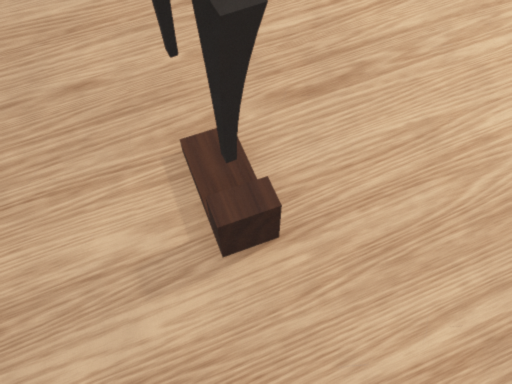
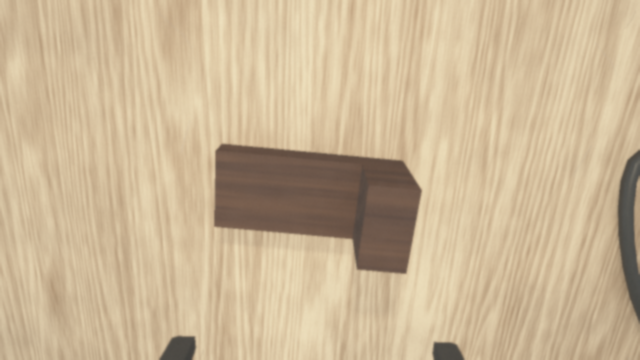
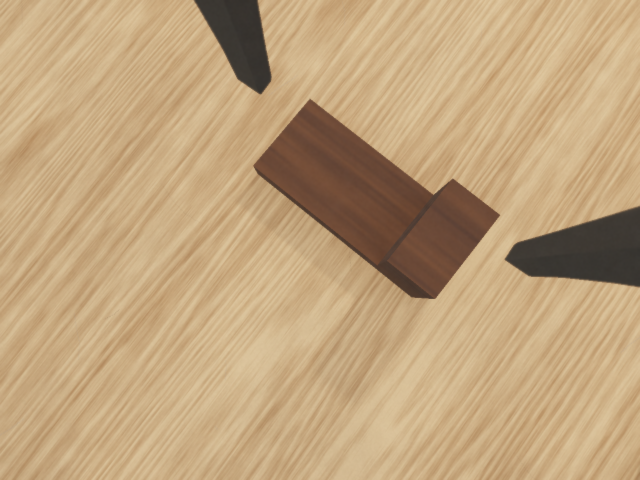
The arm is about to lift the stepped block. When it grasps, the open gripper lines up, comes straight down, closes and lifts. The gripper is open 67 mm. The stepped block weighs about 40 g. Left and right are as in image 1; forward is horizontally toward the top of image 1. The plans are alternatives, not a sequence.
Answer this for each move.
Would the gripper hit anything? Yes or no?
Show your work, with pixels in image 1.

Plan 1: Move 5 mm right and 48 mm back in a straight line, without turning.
Path of the gripper's tip: [198, 101] to [203, 187]
Height above the table: 98 mm to 98 mm
Nothing is in the way.
Answer: No

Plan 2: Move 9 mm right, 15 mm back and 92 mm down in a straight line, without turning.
Path of the gripper's tip: [198, 101] to [227, 218]
Height above the table: 98 mm to 6 mm
After 86 mm, a finger hits the stepped block at [199, 166].
Answer: Yes
